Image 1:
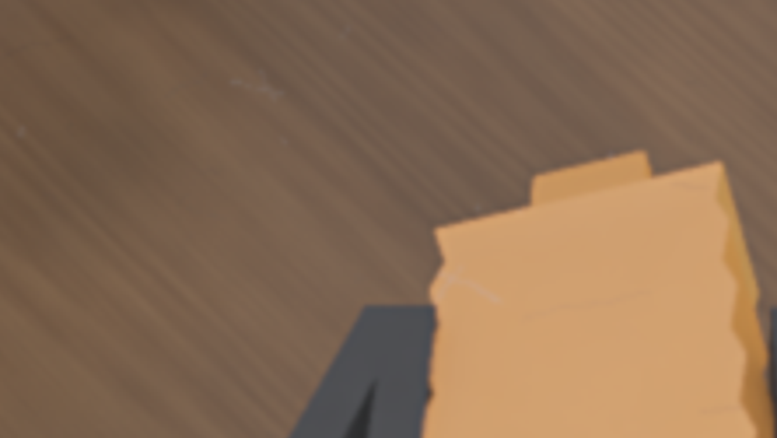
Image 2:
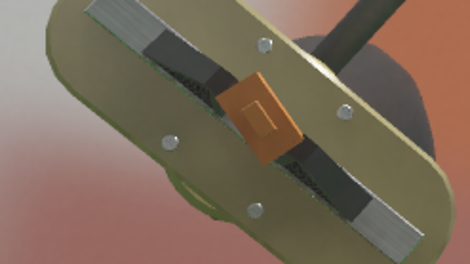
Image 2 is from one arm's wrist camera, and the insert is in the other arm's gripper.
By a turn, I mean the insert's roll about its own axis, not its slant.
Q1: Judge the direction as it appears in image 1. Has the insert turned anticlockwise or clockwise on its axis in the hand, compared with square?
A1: Anticlockwise
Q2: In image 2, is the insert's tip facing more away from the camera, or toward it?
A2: Toward
